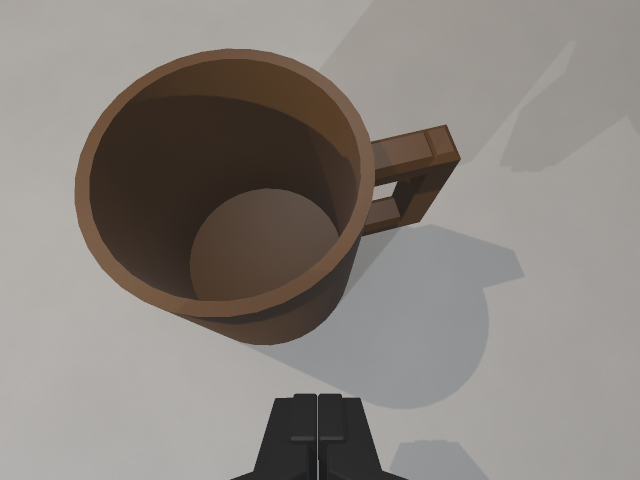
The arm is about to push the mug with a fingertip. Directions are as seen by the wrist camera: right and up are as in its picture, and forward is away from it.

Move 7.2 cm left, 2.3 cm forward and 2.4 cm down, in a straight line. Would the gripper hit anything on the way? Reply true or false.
false
